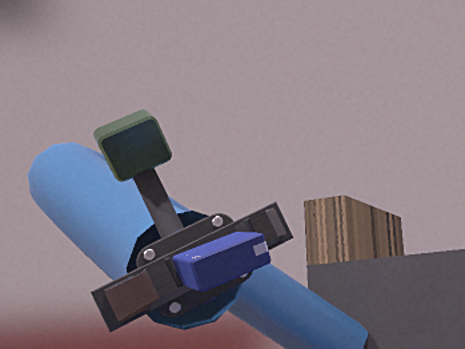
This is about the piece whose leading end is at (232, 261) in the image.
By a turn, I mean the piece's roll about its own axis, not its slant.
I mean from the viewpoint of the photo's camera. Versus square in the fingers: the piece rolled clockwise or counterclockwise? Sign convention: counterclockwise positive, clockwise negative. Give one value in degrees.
-7
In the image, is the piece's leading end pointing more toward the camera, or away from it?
toward
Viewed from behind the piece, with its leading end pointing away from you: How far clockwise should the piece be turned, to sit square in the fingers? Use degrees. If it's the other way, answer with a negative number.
7
